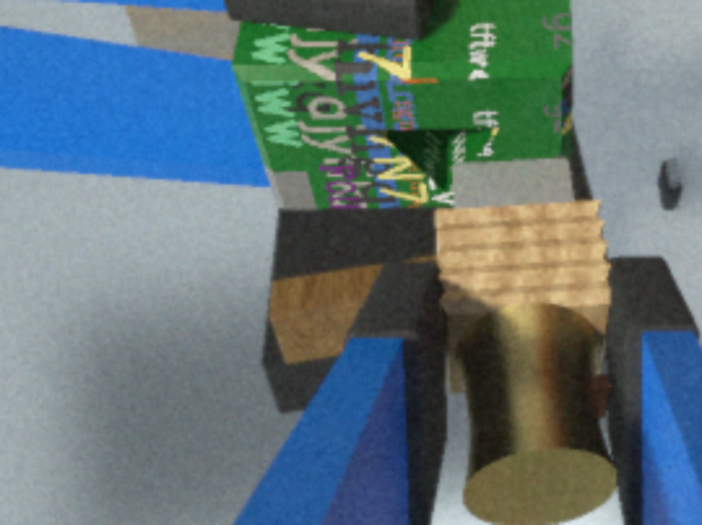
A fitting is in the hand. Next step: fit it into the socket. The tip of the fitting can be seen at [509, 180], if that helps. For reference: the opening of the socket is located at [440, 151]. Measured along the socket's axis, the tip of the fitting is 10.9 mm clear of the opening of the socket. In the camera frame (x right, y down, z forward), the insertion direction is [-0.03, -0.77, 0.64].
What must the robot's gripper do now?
Tilt the fitting's tail end 5 degrees left, pivoting on its leading end. Twist it 3 degrees counterclockwise, as seen from its tail end. Shift the fitting 10.2 mm left and 7.5 mm away from the camera. Then push it straight in.

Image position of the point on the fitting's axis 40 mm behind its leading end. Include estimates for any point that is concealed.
[536, 445]

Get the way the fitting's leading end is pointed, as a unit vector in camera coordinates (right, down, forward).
[-0.11, -0.76, 0.64]

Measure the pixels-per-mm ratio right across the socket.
6.5

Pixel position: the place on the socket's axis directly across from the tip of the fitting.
[437, 208]

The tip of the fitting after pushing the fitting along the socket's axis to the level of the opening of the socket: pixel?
[509, 121]
